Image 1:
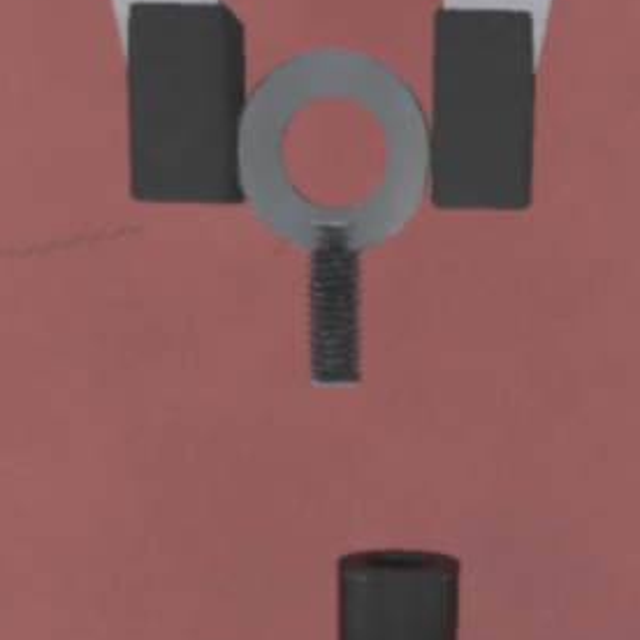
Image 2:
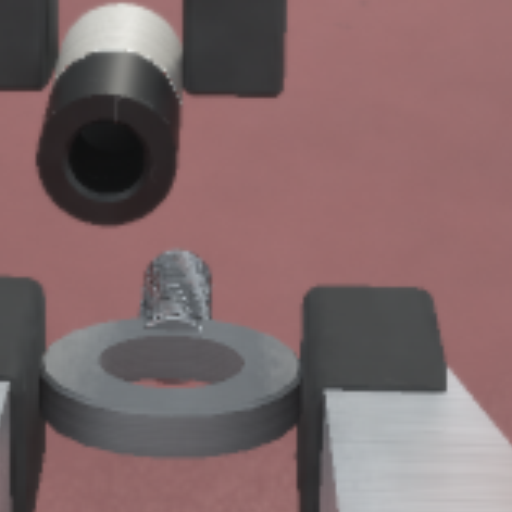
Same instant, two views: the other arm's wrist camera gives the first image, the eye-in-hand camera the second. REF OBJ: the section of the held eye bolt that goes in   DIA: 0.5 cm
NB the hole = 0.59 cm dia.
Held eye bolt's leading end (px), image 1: (334, 382)
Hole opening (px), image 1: (398, 560)
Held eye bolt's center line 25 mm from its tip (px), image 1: (334, 83)
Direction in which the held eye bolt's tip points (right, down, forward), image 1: [-0.02, 0.95, 0.32]
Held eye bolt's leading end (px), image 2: (177, 281)
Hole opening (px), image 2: (106, 160)
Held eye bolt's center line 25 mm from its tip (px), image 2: (168, 417)
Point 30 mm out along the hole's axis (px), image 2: (81, 325)
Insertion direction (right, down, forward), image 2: [0.01, -0.39, 0.92]
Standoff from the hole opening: 15.3 mm
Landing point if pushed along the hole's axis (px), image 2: (182, 201)
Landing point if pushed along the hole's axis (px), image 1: (334, 552)

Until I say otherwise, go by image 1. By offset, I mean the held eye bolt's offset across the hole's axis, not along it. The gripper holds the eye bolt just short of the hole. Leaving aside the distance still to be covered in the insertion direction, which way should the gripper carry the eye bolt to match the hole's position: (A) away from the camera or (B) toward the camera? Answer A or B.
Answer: B

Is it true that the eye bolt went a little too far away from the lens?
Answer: Yes

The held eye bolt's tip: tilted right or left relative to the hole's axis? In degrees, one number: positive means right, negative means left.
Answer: 0

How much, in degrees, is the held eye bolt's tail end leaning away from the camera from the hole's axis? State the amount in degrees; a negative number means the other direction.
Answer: -4

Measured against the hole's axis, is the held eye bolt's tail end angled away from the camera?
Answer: No

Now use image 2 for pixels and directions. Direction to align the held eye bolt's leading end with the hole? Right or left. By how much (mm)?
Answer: Left, 6.1 mm

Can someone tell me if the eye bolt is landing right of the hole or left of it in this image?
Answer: It's landing right of it.

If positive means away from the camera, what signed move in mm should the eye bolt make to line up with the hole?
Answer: -2.7 mm
